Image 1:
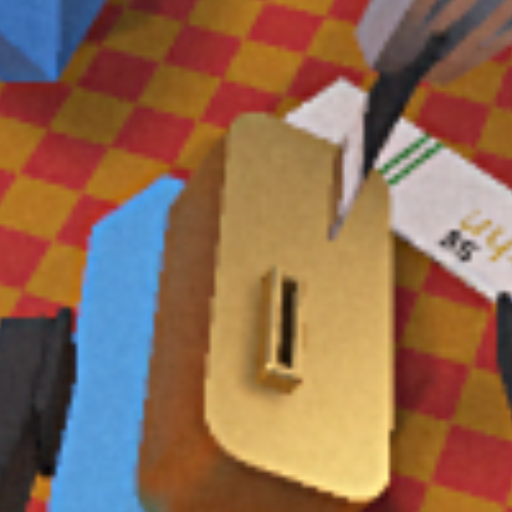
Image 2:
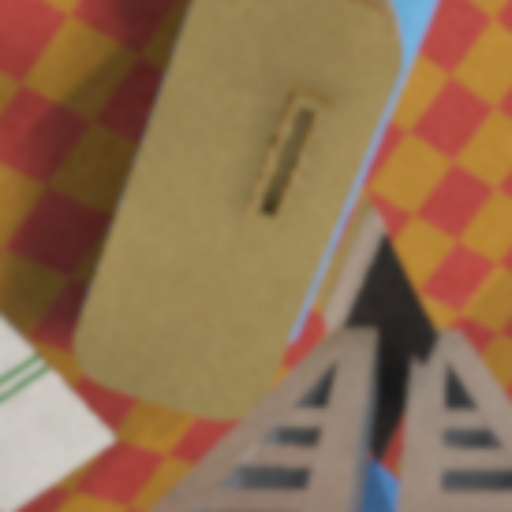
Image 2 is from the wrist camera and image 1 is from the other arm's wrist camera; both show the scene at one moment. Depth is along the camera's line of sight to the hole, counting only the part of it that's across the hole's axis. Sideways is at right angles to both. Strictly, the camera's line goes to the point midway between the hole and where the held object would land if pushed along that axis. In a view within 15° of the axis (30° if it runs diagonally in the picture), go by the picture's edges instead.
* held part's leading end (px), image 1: (333, 198)
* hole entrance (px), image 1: (288, 321)
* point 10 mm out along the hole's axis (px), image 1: (329, 274)
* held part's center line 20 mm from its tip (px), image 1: (399, 76)
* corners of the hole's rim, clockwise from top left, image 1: (284, 276), (297, 281), (292, 368), (279, 362)
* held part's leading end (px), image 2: (342, 246)
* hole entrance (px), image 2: (286, 163)
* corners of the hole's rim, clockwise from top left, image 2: (299, 108), (315, 114), (274, 217), (259, 212)
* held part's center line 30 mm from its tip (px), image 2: (407, 401)
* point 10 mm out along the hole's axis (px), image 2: (283, 192)
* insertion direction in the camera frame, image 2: [-0.09, -0.36, 0.93]
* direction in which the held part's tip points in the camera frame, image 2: [-0.25, -0.40, 0.88]
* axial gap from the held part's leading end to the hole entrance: 22.2 mm
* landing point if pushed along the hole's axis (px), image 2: (342, 176)
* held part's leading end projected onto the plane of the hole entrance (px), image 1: (240, 308)
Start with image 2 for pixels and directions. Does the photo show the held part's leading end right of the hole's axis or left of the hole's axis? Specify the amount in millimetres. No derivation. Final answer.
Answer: right, 6.5 mm
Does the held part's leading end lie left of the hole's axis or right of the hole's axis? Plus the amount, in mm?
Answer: right, 6.5 mm
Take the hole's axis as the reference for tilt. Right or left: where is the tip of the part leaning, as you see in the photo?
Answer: left
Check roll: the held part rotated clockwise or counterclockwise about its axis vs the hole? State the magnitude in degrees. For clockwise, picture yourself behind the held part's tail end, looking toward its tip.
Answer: clockwise, 1°
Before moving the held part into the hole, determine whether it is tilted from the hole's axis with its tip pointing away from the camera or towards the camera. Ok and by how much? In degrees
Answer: towards, 2°
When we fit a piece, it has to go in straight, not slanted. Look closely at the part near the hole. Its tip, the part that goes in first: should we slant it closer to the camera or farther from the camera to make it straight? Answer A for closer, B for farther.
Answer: B
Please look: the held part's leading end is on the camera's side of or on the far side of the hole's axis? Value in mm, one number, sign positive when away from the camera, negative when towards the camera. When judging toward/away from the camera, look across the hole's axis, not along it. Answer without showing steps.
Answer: 1.0
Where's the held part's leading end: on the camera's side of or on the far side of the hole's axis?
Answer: far side
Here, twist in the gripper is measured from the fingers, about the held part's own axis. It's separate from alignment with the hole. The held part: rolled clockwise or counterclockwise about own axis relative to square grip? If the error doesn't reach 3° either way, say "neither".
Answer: clockwise
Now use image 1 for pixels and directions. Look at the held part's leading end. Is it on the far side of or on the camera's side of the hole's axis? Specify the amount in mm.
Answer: camera's side, 3.9 mm
